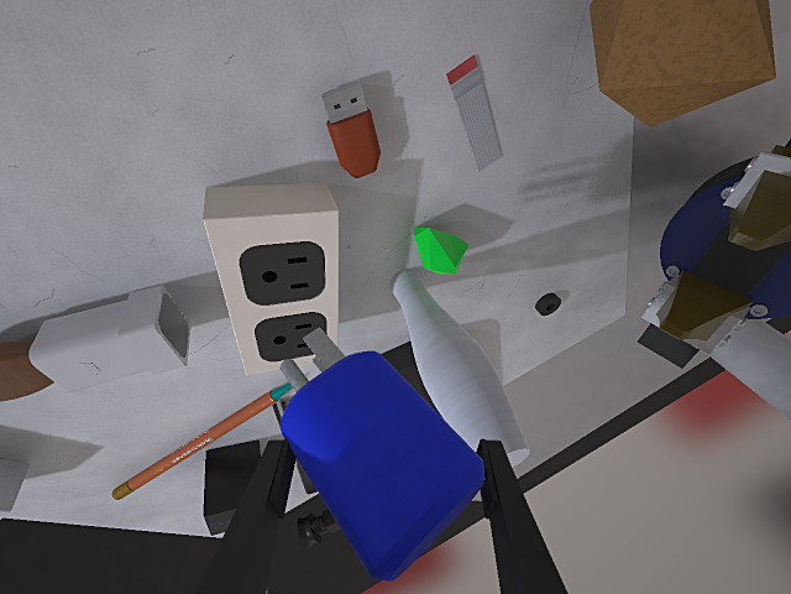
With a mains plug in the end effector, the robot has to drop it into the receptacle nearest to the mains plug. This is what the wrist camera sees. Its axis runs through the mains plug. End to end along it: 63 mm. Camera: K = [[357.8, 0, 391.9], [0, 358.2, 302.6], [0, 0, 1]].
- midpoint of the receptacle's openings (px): (285, 275)
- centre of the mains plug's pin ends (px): (302, 353)
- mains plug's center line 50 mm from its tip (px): (402, 481)
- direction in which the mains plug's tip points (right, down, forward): [-0.63, -0.56, 0.53]
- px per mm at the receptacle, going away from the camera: 2.0
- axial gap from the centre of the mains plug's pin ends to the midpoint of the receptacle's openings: 39.9 mm
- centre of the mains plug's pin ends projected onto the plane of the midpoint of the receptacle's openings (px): (287, 278)
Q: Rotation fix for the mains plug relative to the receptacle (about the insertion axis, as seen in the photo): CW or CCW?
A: CW
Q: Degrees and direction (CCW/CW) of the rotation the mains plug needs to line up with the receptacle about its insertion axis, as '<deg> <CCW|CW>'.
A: 12.1 CW
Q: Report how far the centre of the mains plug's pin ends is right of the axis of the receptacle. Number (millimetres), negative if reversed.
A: 0.6
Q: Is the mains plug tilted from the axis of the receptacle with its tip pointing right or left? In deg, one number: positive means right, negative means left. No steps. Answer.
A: -20.8
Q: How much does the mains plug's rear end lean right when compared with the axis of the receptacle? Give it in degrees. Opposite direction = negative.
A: 20.8
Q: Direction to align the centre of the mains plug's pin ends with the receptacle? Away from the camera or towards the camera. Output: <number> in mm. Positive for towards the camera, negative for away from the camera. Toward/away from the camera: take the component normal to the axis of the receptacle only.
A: 2.0
